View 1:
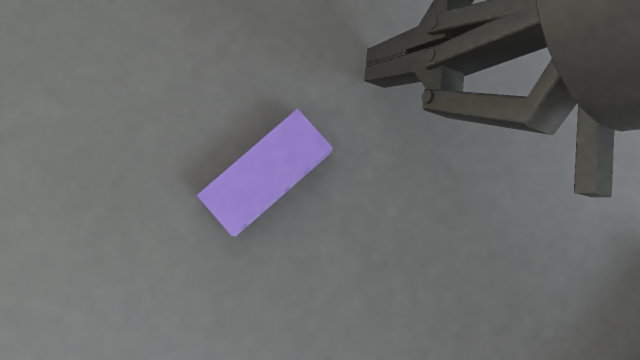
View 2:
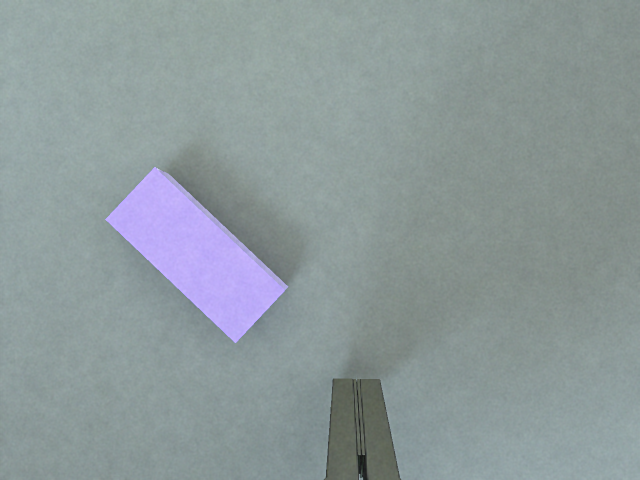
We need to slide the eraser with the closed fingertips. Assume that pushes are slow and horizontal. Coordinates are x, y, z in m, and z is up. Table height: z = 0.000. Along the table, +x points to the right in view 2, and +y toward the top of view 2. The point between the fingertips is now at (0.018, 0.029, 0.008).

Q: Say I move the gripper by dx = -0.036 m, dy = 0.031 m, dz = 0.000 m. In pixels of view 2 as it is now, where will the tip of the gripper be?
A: (236, 287)

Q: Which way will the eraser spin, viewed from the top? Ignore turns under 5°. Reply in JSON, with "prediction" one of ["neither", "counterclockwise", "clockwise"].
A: {"prediction": "neither"}
